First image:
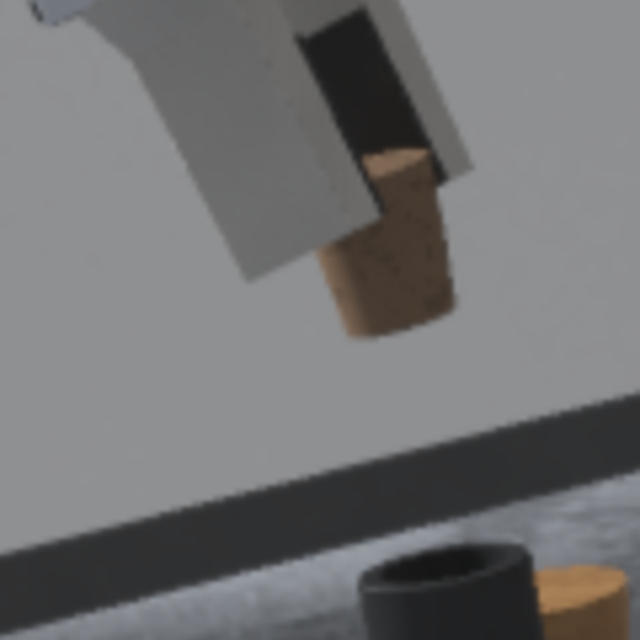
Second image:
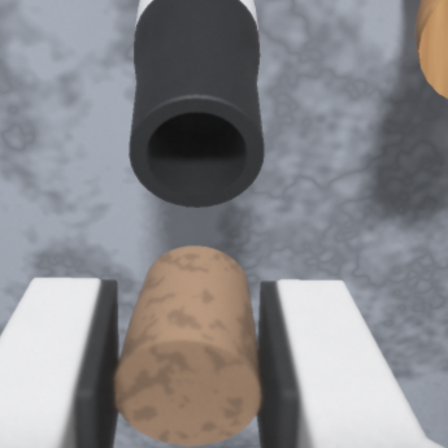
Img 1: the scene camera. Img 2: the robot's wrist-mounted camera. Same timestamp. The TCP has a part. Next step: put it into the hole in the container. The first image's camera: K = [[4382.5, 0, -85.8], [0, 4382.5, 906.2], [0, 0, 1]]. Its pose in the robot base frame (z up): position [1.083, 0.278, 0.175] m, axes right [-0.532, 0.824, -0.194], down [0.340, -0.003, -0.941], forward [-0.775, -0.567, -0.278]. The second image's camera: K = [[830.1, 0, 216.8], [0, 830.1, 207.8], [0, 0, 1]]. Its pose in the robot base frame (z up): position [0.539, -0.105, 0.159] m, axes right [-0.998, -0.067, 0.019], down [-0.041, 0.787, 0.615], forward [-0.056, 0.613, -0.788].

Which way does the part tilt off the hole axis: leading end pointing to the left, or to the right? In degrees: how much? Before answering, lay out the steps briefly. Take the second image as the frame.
Leading end at (196, 287)
20 mm back along its center line: (187, 382)
If it were straight, that would be at (196, 390)
The difference has a component of 8.9 px to the left
At about 7.5 px/mm, that's 8.9 / 7.5 = 1.2 mm
Its rear end leans asin(1.2 / 20) = 3° that way, so its leading end points to the right
=> Right, 3 degrees
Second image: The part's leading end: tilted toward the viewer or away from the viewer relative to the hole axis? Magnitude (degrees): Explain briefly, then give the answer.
Leading end at (196, 287)
20 mm back along its center line: (187, 382)
If it were straight, that would be at (196, 390)
The difference has a component of 7.6 px toward the viewer
At about 4.92 px/mm, that's 7.6 / 4.92 = 1.5 mm
Its rear end leans asin(1.5 / 20) = 4° that way, so its leading end points away from the viewer
=> Away, 4 degrees
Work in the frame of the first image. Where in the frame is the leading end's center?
(402, 320)
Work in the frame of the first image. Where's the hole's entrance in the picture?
(443, 564)
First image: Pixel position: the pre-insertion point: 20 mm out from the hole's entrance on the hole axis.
(421, 430)
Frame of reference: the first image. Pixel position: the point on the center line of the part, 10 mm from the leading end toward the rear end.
(383, 253)
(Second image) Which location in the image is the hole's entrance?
(196, 155)
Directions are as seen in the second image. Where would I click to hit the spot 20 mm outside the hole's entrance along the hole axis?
(196, 222)
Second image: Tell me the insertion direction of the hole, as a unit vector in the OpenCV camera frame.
[-0.02, -0.62, 0.79]
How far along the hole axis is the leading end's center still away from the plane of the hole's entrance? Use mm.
36.1 mm
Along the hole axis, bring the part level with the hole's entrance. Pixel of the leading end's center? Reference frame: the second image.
(196, 154)
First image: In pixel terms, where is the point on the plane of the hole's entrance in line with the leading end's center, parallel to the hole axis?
(442, 564)
